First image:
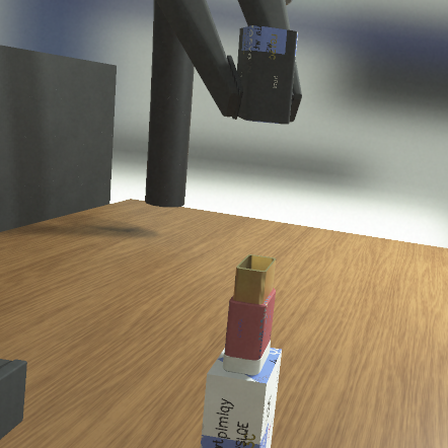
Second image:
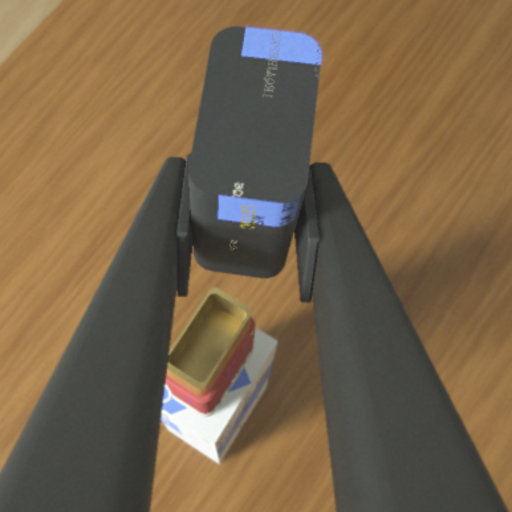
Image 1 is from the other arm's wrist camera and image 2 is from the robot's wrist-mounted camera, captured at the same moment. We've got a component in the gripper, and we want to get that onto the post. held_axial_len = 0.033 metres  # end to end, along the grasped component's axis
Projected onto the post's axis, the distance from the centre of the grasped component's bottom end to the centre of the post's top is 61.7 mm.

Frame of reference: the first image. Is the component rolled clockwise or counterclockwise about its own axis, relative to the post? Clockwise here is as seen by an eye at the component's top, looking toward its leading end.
Counterclockwise
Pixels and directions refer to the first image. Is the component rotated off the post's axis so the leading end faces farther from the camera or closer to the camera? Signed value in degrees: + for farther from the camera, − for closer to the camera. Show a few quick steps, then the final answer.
If it were straight, the component would be seen about 88° from end-on
It's seen about 86° from end-on
Its top leans 88 - 86 = 2° closer to the camera, so its leading end points farther from the camera
So: +2
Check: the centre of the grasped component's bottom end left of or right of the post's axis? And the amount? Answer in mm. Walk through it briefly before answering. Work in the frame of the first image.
Leading end at (260, 119), post at (256, 262)
Gap along the axis ≈ 61.7 mm
Pushed straight on, it lands at (245, 270)
Its miss has a component of 10.6 px left
Scale that way ≈ 2.37 px/mm
Offset = 10.6 / 2.37 = 4.5 mm
So: Left, 4.5 mm
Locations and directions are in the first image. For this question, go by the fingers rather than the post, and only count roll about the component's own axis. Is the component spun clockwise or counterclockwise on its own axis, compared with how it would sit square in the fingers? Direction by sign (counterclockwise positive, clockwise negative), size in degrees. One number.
-6
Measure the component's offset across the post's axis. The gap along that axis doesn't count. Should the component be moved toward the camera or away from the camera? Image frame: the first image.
away from the camera
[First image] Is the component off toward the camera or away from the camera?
toward the camera
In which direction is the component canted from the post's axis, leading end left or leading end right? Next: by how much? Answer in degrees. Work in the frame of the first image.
Right, 1°
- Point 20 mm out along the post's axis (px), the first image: (261, 218)
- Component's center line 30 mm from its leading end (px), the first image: (267, 39)
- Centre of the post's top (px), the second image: (207, 336)
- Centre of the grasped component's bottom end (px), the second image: (247, 202)
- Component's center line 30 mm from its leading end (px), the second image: (255, 120)
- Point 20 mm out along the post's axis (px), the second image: (204, 317)
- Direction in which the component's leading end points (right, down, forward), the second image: [0.04, 0.38, 0.92]
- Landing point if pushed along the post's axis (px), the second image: (243, 293)
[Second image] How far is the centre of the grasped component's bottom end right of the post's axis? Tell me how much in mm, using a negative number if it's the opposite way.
+9.7
